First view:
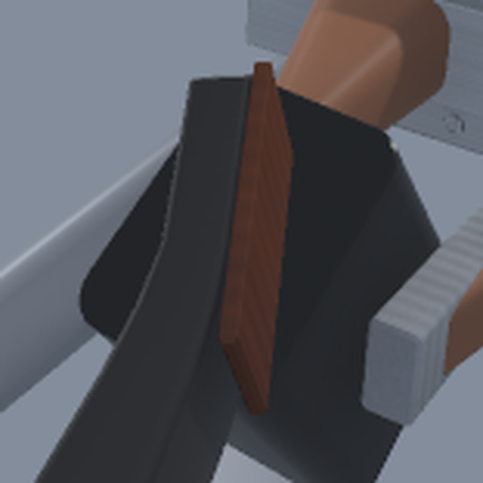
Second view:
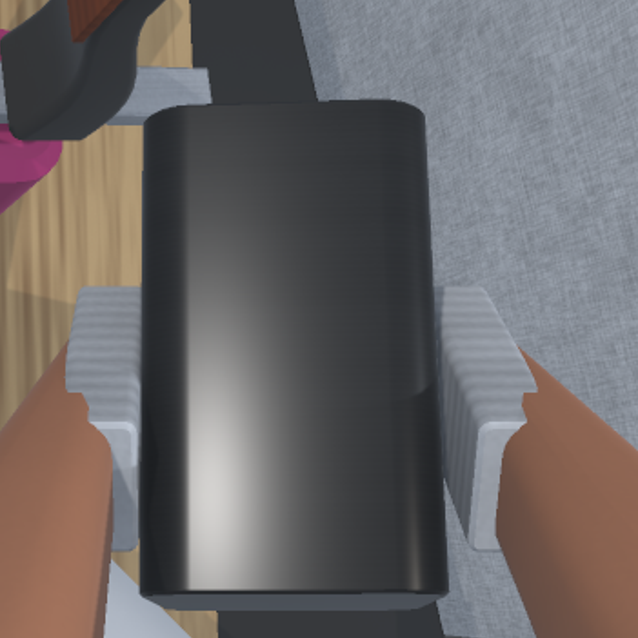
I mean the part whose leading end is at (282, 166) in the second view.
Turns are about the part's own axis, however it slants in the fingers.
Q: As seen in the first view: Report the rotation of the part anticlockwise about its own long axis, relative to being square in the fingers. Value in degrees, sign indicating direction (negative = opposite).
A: -4

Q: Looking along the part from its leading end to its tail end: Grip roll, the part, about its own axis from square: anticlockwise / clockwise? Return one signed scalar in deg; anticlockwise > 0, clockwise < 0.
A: -4

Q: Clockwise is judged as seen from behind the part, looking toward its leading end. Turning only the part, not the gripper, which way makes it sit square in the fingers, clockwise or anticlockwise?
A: clockwise

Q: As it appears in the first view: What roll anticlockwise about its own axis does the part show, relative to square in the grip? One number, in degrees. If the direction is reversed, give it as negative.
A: -4
